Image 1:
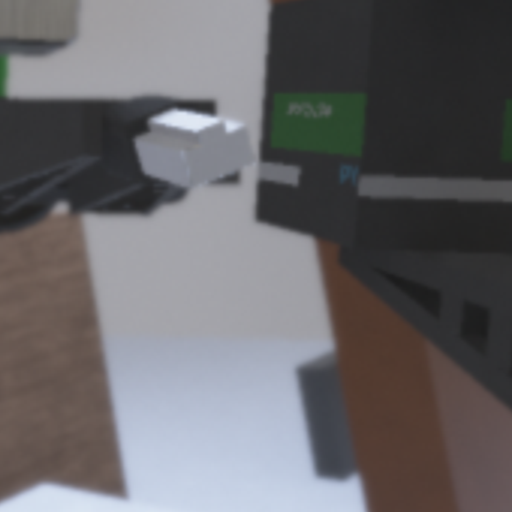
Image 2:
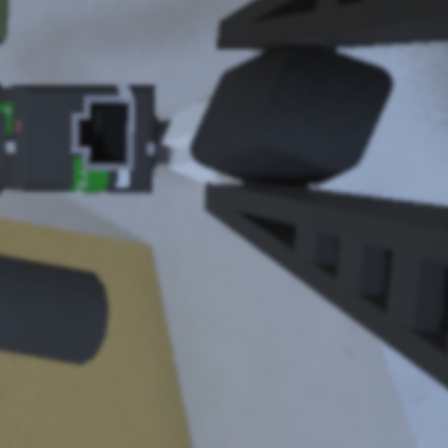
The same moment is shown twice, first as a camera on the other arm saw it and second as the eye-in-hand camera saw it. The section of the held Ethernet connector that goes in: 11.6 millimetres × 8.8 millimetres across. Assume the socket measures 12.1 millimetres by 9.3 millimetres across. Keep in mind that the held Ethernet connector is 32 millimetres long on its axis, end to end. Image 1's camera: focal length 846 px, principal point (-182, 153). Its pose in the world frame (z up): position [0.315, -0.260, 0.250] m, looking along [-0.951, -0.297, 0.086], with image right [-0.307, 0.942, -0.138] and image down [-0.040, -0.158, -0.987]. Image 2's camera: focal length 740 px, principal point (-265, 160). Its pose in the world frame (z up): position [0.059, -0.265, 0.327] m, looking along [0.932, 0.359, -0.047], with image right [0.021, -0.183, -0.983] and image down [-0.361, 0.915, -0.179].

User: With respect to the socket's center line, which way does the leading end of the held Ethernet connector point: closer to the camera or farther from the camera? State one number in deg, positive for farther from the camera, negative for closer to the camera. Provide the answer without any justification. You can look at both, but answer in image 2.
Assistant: 5
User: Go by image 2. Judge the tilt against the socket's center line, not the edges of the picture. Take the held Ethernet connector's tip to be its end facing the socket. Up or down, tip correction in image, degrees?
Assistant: Up 8°
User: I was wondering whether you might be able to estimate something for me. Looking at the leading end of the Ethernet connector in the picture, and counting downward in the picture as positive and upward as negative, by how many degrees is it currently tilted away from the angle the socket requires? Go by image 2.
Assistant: +8°
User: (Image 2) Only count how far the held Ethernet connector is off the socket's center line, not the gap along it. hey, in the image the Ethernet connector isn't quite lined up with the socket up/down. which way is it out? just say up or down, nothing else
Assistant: down
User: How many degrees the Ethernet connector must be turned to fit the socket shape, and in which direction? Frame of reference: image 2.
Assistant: 23° counterclockwise
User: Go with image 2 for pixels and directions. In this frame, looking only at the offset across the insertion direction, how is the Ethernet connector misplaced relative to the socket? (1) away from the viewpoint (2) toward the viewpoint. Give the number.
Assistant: 1
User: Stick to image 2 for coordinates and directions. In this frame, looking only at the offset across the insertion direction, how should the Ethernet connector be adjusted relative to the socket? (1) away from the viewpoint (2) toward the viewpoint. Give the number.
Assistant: 2
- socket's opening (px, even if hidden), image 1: (327, 147)
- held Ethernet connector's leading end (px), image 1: (220, 157)
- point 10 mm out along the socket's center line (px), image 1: (281, 142)
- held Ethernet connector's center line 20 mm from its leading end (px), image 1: (152, 139)
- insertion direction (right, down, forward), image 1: [0.02, 0.07, -1.00]
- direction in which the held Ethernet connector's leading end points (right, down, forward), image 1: [0.15, 0.16, -0.98]
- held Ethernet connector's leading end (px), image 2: (204, 142)
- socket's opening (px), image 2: (108, 133)
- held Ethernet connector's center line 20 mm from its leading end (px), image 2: (270, 122)
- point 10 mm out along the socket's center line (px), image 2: (129, 133)
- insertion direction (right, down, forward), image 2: [0.12, -0.03, 0.99]
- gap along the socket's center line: 29.4 mm
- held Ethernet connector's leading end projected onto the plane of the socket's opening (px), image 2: (126, 141)
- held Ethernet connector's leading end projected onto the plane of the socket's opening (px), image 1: (337, 174)
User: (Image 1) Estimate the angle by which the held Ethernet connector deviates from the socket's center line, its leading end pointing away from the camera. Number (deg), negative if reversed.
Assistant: 8
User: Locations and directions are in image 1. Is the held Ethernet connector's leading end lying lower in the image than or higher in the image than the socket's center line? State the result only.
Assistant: lower
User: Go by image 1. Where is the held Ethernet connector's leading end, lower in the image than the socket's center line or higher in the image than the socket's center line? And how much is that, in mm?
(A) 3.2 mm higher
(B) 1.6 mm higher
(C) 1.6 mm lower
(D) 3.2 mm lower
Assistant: D
